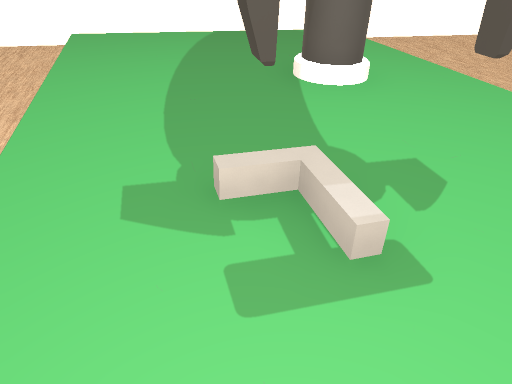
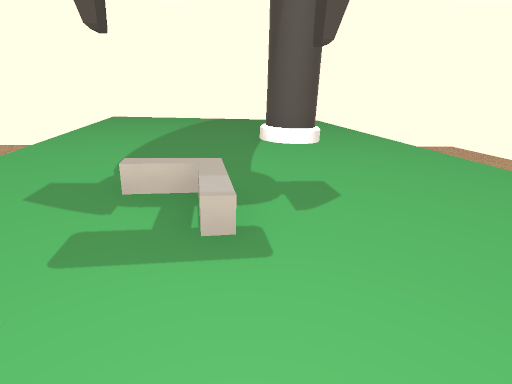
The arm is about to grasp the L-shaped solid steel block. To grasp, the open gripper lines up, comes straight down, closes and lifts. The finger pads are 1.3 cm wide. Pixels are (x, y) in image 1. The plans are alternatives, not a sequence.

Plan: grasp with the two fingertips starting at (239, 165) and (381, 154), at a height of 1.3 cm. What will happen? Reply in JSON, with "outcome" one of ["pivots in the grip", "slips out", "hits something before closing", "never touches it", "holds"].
{"outcome": "hits something before closing"}

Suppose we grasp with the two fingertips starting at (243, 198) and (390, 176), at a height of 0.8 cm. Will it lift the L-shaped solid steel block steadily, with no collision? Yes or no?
Yes

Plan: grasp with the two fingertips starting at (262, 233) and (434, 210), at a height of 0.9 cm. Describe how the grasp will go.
It's held firmly, and lifts cleanly.
